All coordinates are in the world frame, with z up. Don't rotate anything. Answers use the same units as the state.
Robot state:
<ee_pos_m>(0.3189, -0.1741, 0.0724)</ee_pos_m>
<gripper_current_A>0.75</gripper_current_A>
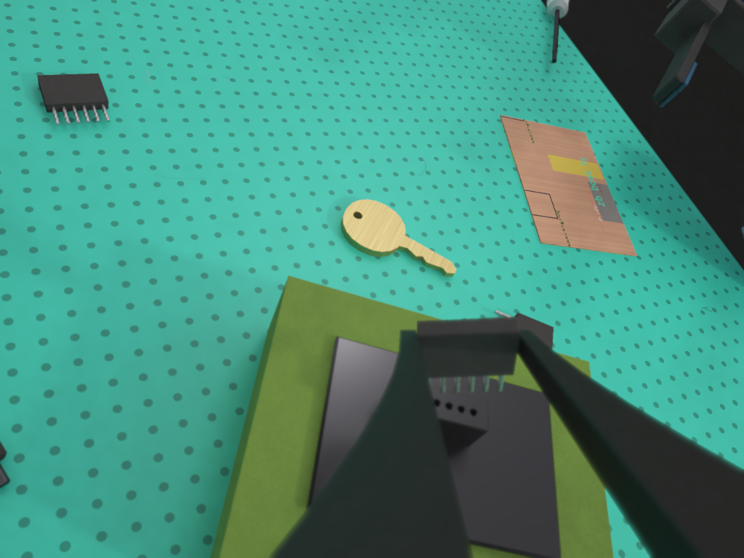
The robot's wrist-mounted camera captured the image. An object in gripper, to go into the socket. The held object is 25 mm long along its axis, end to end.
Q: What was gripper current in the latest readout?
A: 0.75 A

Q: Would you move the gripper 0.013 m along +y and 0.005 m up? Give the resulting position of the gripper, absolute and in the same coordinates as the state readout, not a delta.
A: (0.3189, -0.1611, 0.0774)

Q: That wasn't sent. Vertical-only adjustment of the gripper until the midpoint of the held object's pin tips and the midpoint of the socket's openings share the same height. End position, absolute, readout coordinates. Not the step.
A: (0.3189, -0.1741, 0.0619)
